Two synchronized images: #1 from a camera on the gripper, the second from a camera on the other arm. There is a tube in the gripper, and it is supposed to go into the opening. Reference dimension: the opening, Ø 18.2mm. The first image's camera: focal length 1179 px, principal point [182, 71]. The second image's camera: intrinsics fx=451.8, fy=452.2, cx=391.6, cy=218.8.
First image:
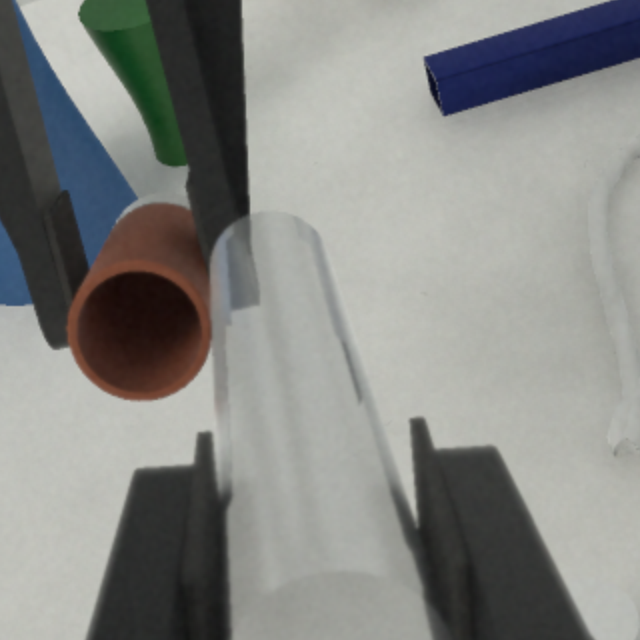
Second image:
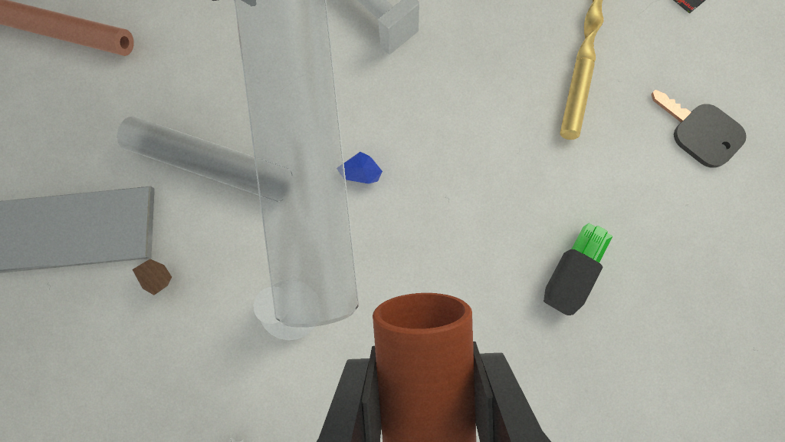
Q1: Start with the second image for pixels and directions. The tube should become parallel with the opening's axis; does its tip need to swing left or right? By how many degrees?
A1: left, 1°
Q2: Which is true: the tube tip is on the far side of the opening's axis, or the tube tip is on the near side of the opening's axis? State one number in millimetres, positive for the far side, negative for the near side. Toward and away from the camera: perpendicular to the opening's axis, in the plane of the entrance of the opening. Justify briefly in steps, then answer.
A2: The second image: tip at [318, 314], opening at [421, 310]
The first image: tip at [269, 266], opening at [139, 332]
Let g be the gap along the axis, d the offset away from the second image's camera, and s the offset to the right in the second image
s ≈ -21.3 mm
In the second image it looks 0.1 mm out along the axis: 0.92 g + 0.39 d + 0.05 s = 0.1
In the first image it looks 14.5 mm across the axis (right is positive): 0.62 d - 0.78 s = 14.5
Solving: g = 2.7 mm, d = -3.4 mm
=> -3.4
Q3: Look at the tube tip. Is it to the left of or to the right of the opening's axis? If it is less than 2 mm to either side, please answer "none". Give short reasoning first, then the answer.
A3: Tip at [318, 314], opening at [421, 310]
Gap along the axis ≈ 2.7 mm
Pushed straight in, it lands at [319, 326]
Its miss has a component of 103.3 px left
Scale that way ≈ 4.84 px/mm
Offset = 103.3 / 4.84 = 21.3 mm
=> left
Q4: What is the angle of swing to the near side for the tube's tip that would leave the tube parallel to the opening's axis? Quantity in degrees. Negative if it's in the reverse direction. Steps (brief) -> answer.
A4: Tip at [318, 314]
50 mm back along its center line: [287, 57]
If it were straight, that would be at [290, 51]
The difference has a component of 5.7 px to the far side
At about 1.2 px/mm, that's 5.7 / 1.2 = 4.8 mm
Its back end leans asin(4.8 / 50) = 6° that way, so its tip points to the near side
=> -6
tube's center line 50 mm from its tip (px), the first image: [300, 443]
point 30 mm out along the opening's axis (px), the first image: [112, 414]
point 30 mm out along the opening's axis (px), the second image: [413, 168]
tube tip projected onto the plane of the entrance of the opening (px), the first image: [269, 260]
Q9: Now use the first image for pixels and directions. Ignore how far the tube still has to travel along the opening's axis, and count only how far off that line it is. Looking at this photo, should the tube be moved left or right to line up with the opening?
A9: It should be moved left.
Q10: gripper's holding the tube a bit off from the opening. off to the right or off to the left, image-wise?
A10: to the right
